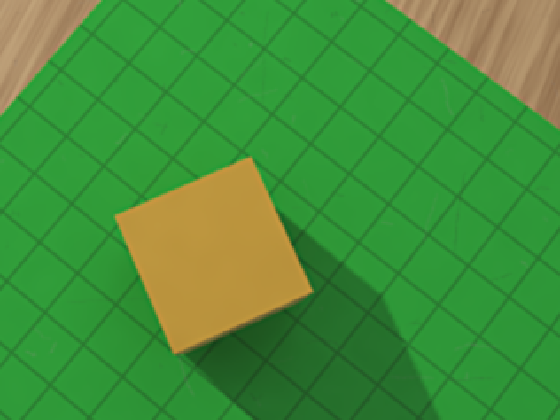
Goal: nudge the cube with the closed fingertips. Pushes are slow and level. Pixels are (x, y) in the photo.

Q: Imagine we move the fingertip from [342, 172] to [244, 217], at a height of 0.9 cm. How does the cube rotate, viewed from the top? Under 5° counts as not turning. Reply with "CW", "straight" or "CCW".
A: CCW

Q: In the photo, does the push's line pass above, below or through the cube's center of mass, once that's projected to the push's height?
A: Above it

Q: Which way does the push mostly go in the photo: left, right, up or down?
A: left
